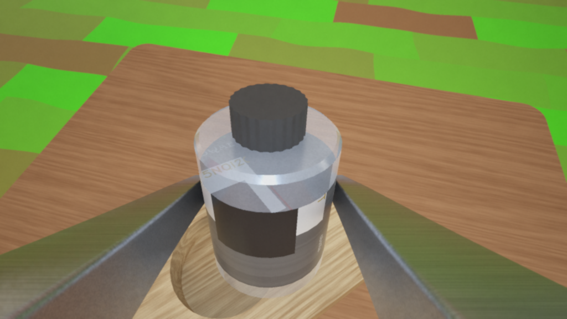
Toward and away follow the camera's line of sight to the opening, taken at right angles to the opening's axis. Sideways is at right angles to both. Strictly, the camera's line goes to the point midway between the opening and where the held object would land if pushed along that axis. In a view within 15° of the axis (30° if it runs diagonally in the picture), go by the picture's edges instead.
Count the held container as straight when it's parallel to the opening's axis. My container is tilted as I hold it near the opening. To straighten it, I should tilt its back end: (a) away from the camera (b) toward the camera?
b
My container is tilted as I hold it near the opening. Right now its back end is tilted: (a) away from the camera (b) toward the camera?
a
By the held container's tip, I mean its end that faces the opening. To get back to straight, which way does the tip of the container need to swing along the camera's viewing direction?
Away from the camera
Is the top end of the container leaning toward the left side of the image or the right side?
Right side
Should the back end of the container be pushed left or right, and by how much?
Left, 7°
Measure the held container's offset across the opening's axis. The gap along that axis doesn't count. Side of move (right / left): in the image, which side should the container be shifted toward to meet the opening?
Left
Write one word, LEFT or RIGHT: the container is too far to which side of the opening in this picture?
RIGHT
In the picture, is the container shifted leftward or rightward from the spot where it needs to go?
It's shifted rightward.
